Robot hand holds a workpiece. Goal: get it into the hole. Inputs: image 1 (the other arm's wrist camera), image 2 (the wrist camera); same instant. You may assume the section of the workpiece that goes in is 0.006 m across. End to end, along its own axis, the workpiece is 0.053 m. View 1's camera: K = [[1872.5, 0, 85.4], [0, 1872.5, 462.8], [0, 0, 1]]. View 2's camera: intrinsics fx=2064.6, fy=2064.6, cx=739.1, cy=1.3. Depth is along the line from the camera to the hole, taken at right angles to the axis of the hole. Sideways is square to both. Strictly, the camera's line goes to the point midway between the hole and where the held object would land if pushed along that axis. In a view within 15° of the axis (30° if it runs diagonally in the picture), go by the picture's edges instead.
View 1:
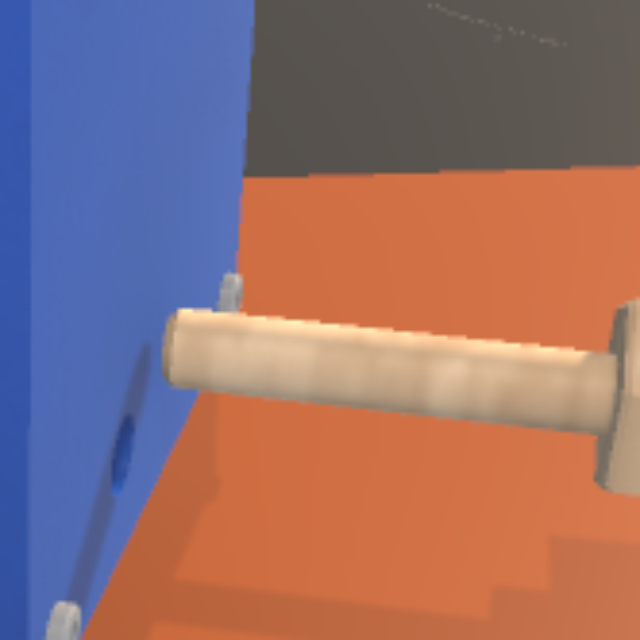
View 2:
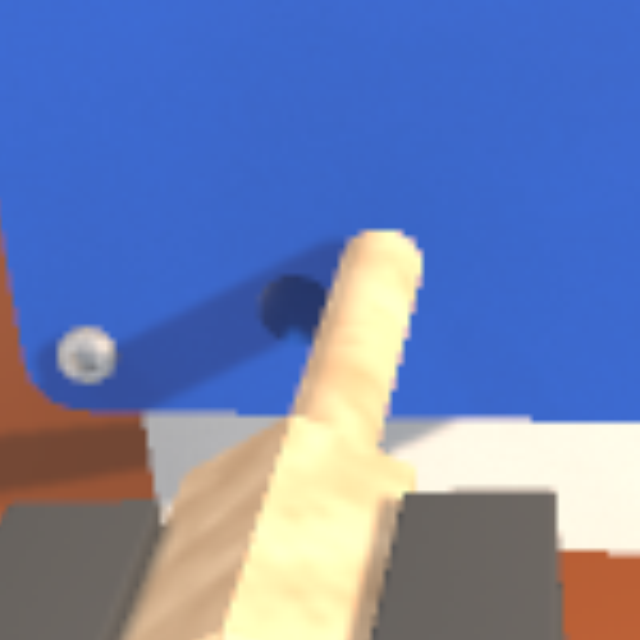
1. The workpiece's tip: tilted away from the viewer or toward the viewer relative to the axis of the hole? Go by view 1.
Toward
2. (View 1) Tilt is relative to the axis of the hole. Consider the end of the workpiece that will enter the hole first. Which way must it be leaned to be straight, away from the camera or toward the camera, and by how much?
Away from the camera, 4°
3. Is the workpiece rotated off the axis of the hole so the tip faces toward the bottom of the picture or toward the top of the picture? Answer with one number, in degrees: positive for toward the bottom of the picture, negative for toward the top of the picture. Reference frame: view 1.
3
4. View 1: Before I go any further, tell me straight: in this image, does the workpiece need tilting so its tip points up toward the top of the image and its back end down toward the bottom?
Yes
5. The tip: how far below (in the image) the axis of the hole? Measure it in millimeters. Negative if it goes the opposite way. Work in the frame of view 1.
-8.5
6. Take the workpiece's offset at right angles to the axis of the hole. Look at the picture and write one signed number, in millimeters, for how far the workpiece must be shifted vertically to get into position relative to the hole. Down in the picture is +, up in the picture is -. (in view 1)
+8.5 mm
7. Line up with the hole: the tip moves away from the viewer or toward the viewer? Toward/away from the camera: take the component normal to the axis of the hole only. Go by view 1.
Toward
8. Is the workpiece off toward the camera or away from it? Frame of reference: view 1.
away
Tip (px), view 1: (166, 346)
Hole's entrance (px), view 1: (122, 454)
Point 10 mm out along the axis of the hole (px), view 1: (255, 477)
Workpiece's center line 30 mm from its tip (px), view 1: (573, 391)
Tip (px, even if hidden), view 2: (383, 259)
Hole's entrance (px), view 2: (298, 311)
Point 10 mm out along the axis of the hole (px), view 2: (261, 381)
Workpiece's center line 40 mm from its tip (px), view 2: (285, 597)
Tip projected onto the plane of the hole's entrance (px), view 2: (387, 251)
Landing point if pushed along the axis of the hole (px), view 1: (151, 344)
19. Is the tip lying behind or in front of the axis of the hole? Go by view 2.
In front
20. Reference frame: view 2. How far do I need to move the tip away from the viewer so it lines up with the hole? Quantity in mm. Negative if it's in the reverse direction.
8.3
